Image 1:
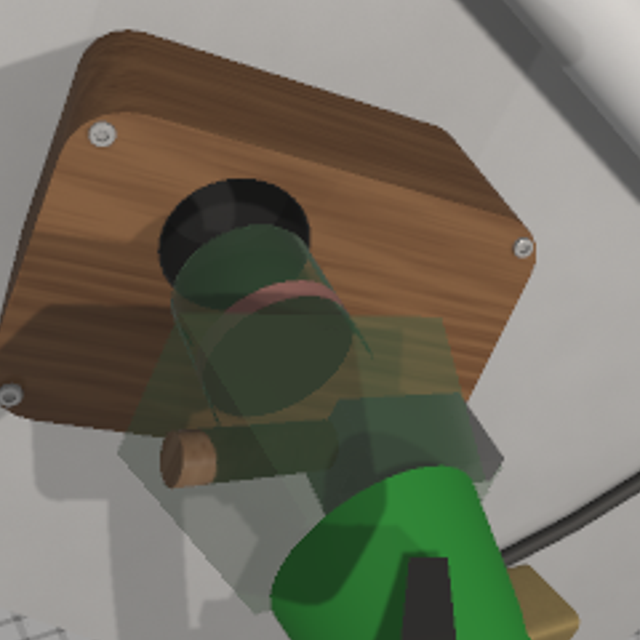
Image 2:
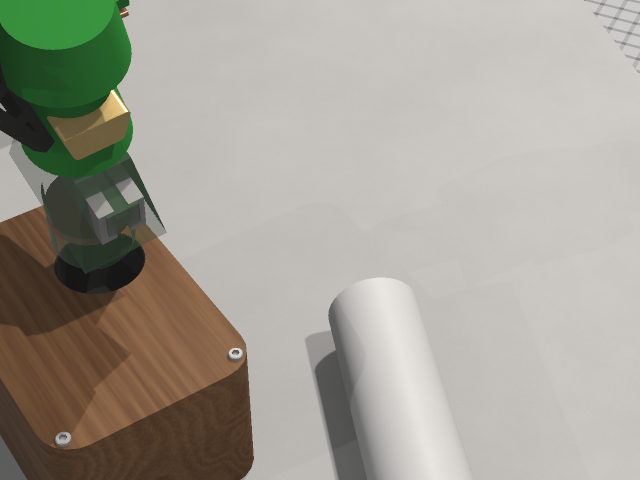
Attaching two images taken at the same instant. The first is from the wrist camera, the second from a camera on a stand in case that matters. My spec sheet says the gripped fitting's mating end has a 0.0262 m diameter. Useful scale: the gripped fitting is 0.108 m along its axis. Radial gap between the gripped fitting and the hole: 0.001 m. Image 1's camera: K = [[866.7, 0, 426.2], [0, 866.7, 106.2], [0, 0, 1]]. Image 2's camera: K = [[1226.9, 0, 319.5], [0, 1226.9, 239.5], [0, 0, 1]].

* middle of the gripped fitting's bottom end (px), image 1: (241, 280)
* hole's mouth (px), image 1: (236, 246)
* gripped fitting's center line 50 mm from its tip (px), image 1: (358, 510)
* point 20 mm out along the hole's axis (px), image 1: (247, 303)
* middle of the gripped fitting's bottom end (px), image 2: (93, 235)
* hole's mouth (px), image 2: (99, 261)
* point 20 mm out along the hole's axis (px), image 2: (91, 215)
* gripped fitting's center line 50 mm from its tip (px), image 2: (78, 144)
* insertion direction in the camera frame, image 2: [0.00, 0.73, 0.68]
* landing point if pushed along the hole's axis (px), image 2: (98, 261)
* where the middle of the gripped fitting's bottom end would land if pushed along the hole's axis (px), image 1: (235, 247)
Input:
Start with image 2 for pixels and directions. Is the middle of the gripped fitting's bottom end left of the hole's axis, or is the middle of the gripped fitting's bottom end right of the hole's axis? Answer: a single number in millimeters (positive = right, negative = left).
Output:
-0.4
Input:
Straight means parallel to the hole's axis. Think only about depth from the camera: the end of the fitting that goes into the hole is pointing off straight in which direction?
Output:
Away from the camera
